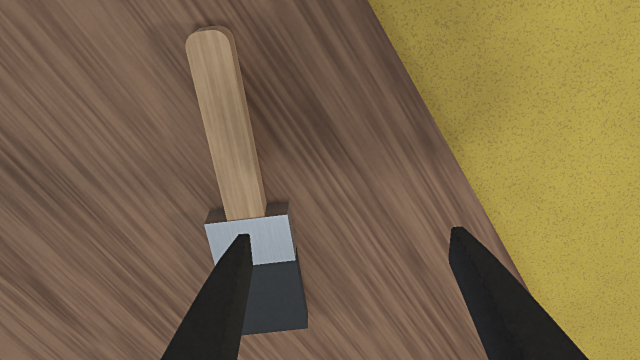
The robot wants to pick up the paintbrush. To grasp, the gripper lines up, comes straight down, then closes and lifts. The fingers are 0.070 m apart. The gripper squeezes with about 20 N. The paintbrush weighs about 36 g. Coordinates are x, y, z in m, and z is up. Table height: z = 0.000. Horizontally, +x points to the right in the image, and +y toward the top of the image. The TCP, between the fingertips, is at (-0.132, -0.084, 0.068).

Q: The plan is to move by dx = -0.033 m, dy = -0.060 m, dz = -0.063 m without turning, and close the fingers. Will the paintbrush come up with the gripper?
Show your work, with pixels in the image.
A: Open fingertips: (208, 278) and (342, 273)
Their height above the table: 0.004 m
Way in: clear.
The fingers overlap it by 0.008 m from their tips.
Width at the pads: 0.041 m
Once gripped, the pads press on it about 10° from head-on.
Weight: about 36 g
Center of mass: (248, 220), 0.036 m horizontally from the middle of where it's gripped
The pads can hold that.
Answer: Yes.
